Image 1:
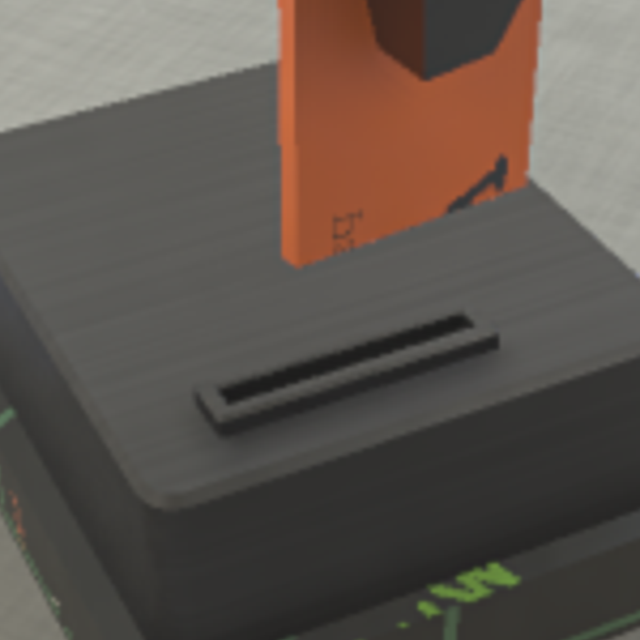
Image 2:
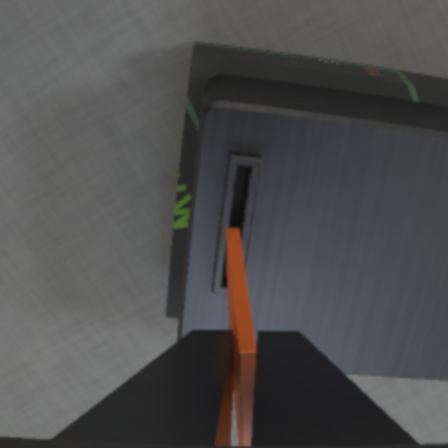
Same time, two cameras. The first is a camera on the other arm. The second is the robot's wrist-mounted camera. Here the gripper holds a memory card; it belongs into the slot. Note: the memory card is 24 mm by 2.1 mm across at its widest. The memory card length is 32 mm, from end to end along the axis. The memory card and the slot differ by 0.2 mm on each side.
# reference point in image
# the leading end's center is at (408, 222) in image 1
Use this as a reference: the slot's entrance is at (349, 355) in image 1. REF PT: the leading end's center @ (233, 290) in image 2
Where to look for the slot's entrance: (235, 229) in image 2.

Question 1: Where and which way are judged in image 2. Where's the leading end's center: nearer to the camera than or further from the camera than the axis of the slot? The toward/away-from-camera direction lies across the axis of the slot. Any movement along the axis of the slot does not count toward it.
further
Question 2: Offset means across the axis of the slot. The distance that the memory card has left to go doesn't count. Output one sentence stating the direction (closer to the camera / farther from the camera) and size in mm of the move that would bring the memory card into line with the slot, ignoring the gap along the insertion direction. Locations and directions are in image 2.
Move it 6 mm closer to the camera.
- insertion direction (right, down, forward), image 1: [0.03, 0.73, 0.68]
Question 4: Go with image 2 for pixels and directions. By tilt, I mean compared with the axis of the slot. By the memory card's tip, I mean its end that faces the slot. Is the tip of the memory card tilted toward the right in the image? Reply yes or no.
no
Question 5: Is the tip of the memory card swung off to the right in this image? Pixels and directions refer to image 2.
No.
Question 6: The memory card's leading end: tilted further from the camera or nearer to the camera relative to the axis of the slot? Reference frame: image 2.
nearer
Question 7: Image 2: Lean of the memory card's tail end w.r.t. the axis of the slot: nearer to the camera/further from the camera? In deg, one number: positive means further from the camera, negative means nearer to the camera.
3
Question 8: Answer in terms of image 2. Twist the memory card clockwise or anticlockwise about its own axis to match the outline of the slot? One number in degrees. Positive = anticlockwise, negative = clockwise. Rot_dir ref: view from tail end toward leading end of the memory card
-8
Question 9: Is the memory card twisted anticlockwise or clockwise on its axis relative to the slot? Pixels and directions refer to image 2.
anticlockwise
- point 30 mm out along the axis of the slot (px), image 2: (237, 321)
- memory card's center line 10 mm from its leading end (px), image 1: (412, 112)
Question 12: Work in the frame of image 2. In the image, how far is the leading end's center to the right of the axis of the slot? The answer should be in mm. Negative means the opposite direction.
0
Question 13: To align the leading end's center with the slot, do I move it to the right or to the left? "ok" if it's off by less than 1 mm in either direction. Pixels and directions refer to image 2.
ok
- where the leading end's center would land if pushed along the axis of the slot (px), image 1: (404, 335)
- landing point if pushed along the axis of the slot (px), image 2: (233, 257)
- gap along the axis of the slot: 12 mm
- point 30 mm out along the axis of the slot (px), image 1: (351, 41)
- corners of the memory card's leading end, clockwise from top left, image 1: (282, 259), (511, 177), (526, 187), (296, 270)
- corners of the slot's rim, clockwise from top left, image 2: (237, 165), (251, 167), (233, 288), (221, 287)
